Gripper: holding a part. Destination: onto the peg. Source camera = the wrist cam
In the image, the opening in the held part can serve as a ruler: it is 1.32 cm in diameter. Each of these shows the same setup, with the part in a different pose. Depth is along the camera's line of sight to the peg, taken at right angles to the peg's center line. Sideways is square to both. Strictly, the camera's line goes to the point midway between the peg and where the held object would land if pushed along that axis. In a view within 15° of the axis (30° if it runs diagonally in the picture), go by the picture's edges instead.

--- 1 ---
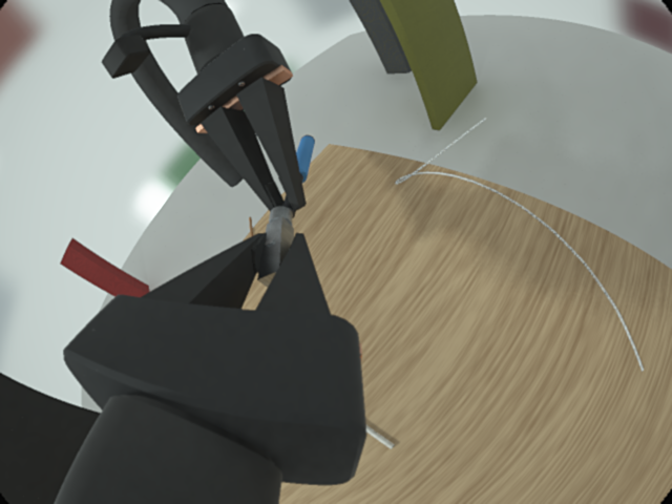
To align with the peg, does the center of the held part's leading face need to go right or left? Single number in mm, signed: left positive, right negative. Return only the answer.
-5
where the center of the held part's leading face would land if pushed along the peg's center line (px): (281, 214)

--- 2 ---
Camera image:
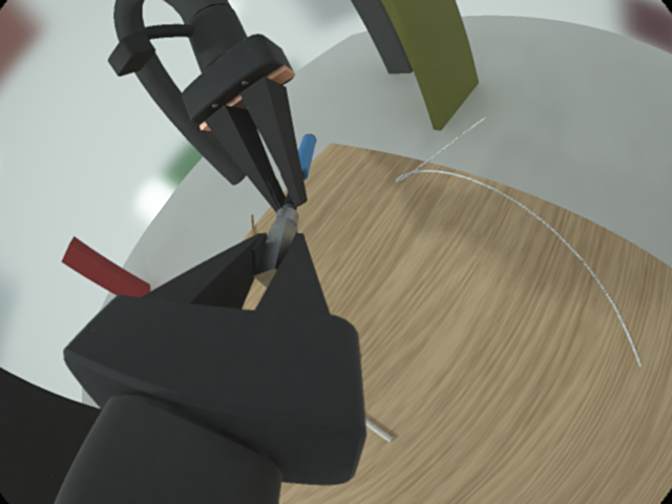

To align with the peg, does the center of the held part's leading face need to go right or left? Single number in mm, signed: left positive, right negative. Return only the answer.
0

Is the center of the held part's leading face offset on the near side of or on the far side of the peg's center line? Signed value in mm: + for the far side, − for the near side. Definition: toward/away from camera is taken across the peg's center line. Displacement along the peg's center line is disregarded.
0
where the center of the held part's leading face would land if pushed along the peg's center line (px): (289, 211)

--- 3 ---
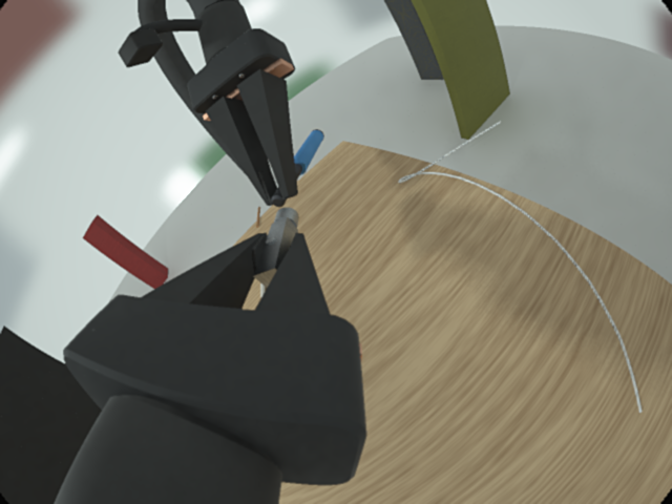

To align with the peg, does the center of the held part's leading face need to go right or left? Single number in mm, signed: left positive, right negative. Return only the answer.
13
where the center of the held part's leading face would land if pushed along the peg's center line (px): (290, 209)

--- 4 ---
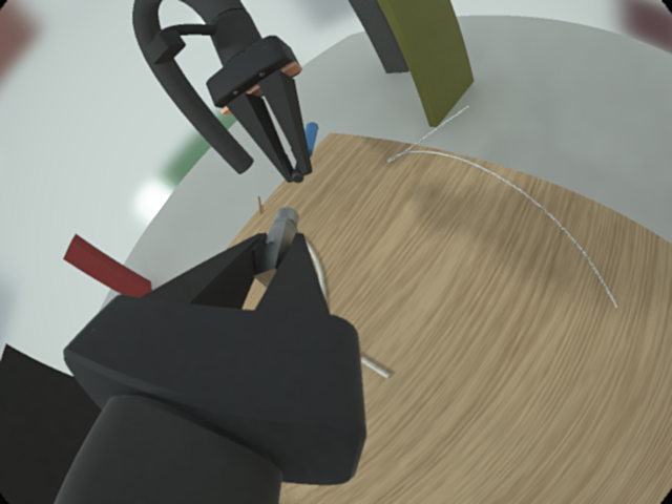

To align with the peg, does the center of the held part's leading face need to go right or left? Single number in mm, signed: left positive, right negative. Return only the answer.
0

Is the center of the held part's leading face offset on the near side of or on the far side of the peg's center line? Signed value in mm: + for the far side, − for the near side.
0
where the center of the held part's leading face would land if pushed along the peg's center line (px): (297, 179)
